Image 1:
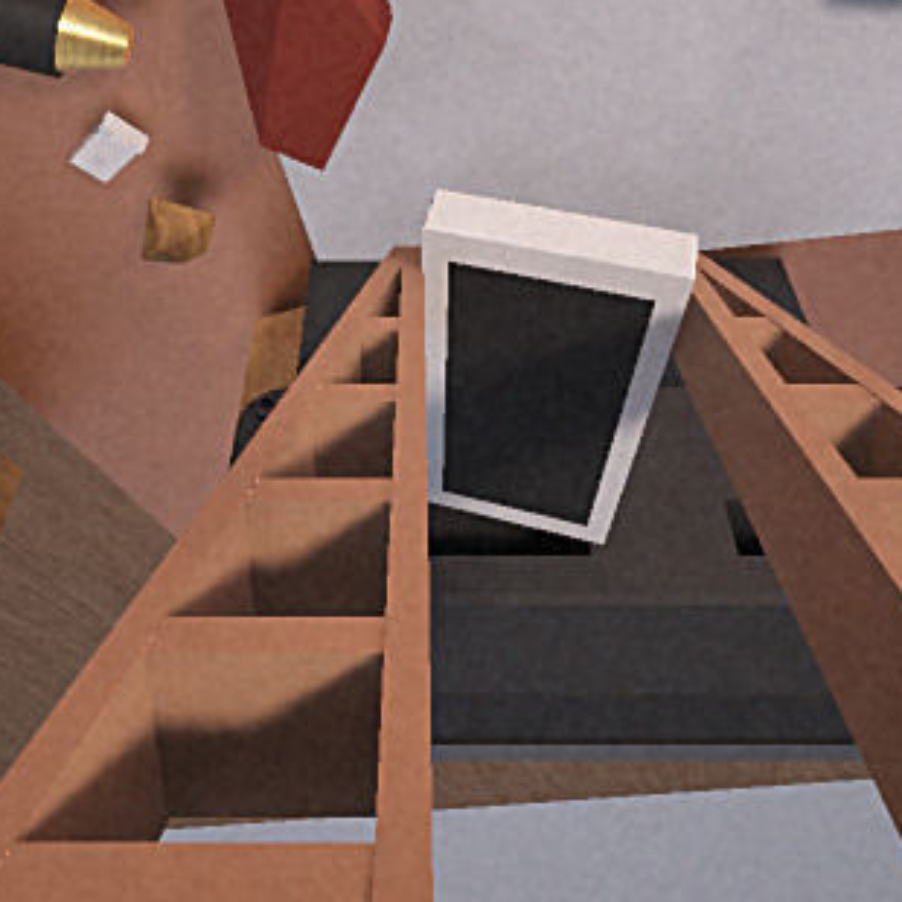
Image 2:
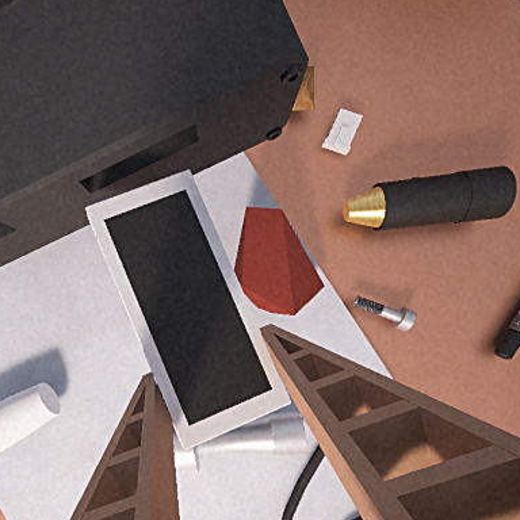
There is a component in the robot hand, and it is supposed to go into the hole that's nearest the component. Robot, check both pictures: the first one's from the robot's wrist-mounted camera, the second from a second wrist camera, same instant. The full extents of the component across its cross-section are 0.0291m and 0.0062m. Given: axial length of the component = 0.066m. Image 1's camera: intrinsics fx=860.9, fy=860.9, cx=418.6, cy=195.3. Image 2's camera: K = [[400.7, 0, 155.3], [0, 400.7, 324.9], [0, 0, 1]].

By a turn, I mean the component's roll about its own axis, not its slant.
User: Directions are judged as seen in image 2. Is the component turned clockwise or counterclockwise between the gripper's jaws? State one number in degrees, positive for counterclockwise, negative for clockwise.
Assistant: -15
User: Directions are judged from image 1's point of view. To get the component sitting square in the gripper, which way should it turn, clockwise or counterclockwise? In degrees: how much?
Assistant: counterclockwise, 15°
